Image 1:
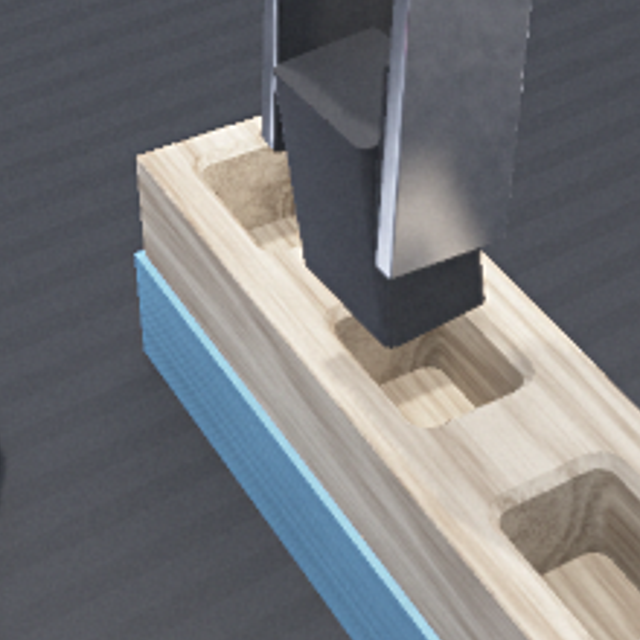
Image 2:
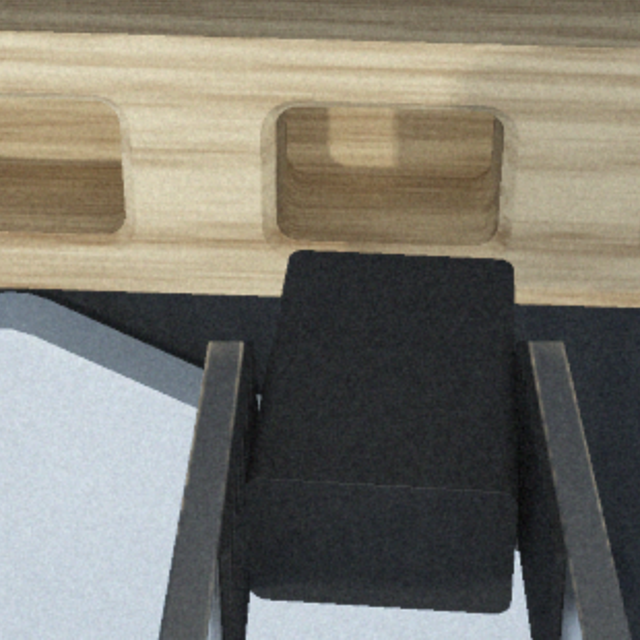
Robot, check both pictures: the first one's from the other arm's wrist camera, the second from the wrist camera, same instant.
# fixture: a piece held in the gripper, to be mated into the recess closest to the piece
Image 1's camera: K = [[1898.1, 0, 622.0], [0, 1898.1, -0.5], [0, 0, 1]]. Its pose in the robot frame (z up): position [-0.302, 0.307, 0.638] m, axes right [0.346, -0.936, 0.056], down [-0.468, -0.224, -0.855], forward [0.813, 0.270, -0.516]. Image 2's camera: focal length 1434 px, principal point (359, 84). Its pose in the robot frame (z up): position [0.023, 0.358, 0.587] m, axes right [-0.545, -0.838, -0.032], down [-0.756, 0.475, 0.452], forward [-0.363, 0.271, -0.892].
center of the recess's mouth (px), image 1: (427, 345)
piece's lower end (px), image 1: (393, 280)
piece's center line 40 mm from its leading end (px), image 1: (368, 87)
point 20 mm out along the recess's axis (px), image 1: (427, 258)
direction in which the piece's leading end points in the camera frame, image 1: [0.04, 0.85, 0.52]
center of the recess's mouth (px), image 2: (388, 184)
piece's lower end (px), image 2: (399, 312)
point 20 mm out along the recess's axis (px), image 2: (385, 261)
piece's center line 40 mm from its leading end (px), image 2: (379, 545)
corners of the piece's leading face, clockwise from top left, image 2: (287, 248), (515, 259), (507, 372), (291, 361)
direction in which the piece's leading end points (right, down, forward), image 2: [0.08, -0.52, 0.85]
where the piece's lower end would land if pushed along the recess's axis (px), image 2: (400, 231)
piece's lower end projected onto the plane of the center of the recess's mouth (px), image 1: (394, 368)
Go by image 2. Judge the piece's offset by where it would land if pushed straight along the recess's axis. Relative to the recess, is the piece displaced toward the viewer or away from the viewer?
Away from the viewer
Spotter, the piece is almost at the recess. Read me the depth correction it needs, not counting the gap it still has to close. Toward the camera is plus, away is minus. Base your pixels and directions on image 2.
+8 mm
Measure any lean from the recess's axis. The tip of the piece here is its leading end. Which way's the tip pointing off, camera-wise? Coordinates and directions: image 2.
Toward the camera.
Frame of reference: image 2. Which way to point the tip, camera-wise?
Away from the camera.
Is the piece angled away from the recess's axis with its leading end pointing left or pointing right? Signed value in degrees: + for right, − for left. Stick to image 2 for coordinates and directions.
3
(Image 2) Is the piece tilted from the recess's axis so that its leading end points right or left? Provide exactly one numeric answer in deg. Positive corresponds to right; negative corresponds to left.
3
